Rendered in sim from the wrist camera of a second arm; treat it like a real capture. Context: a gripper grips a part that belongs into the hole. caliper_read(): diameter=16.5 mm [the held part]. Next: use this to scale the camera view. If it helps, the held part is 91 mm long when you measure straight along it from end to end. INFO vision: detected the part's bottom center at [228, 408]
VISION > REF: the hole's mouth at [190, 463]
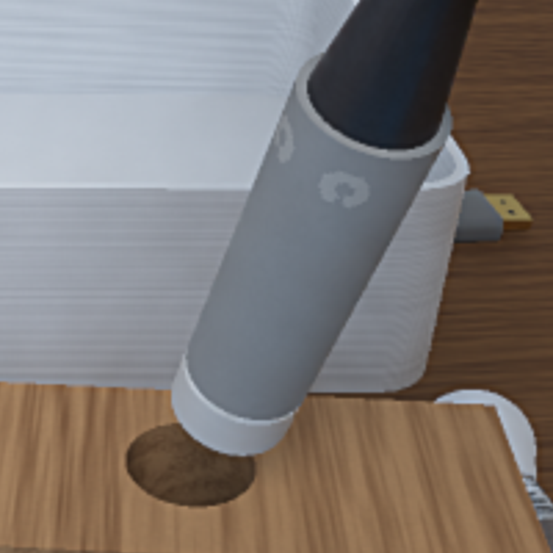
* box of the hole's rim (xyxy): [125, 423, 256, 507]

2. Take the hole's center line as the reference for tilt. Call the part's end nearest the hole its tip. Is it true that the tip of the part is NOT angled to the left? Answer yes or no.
no
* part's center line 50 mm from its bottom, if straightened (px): [269, 55]
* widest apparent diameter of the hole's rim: 131 px
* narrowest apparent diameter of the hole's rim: 83 px
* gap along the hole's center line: 9.6 mm
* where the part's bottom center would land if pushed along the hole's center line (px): [222, 463]

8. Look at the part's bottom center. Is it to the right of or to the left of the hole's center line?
right

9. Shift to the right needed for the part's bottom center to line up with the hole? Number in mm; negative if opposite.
-4.4

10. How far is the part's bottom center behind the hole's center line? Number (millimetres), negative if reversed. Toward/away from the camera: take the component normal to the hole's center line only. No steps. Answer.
0.8
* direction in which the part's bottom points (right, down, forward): [-0.17, 0.62, 0.77]

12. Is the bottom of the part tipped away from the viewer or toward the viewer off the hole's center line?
away
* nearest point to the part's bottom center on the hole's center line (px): [195, 408]
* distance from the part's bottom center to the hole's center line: 4.5 mm
